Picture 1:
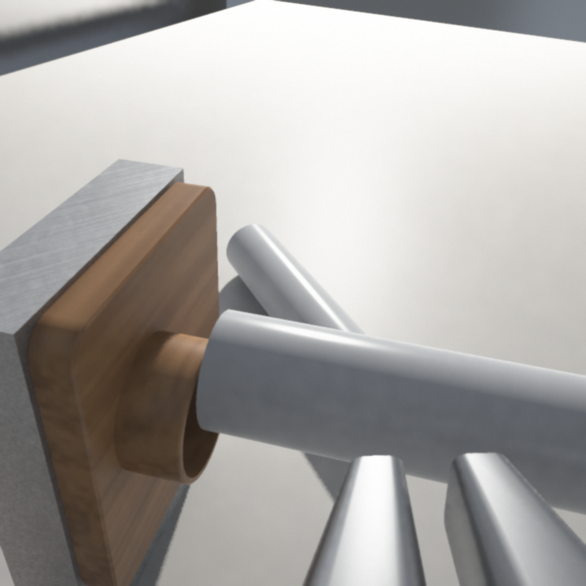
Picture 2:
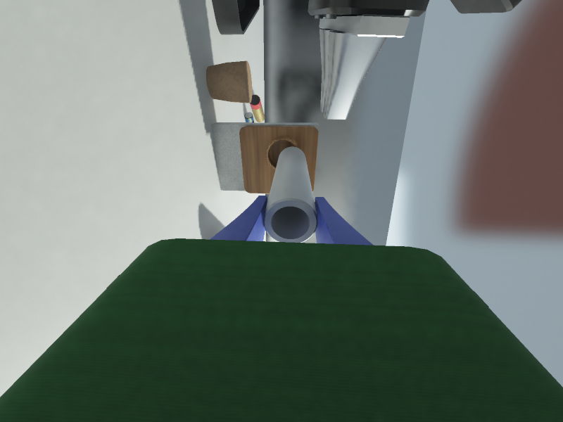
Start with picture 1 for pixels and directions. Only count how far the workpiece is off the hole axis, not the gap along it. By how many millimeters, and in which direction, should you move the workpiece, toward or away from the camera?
3 mm away from the camera
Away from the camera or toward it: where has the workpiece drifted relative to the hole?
Toward it
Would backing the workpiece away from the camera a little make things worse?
No
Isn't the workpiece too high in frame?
Yes
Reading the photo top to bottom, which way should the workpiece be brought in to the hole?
Toward the bottom
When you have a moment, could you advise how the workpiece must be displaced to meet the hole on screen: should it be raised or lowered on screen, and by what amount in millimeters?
Lowered, 10 mm
